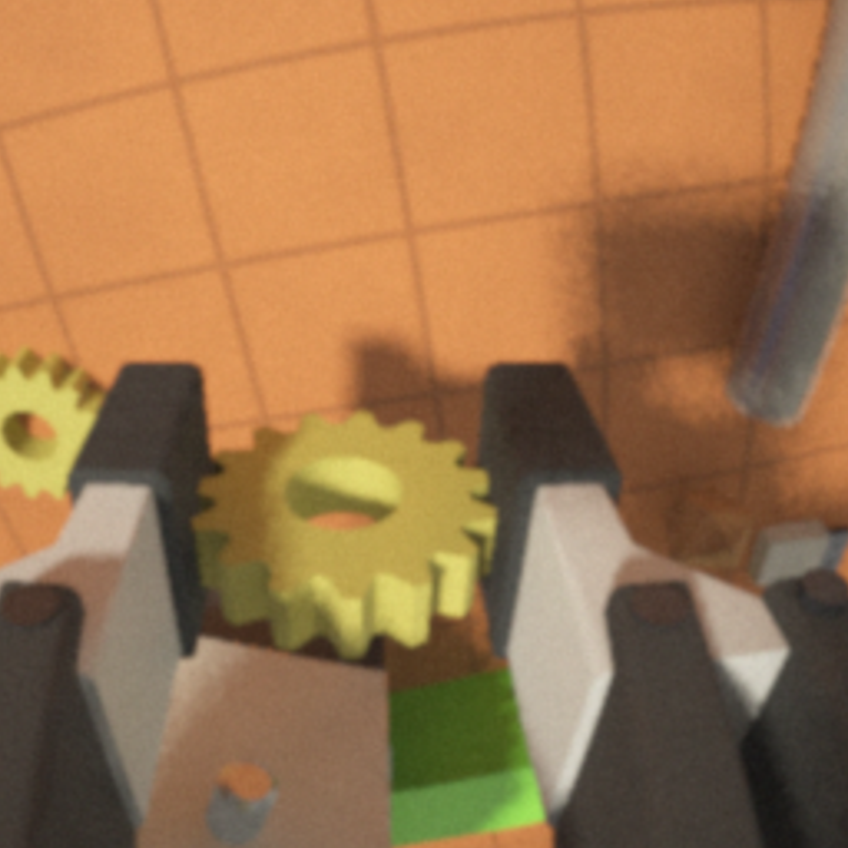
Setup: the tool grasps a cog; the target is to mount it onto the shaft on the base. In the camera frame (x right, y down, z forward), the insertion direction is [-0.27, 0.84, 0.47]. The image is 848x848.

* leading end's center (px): (343, 548)
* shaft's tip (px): (249, 781)
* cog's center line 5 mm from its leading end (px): (343, 515)
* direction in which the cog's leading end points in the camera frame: [0.00, 0.89, 0.45]
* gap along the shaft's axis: 54.8 mm
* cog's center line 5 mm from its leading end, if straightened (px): (355, 517)
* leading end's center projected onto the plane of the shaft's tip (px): (252, 774)
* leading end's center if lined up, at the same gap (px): (340, 556)

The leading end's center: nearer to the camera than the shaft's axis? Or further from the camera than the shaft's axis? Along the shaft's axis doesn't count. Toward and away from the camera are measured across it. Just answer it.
further

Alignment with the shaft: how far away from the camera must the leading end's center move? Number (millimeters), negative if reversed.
-1.4

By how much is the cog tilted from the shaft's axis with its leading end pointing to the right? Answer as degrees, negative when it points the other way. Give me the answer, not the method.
+16

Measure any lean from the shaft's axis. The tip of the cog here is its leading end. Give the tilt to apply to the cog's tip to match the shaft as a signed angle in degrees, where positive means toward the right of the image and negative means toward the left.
-16°
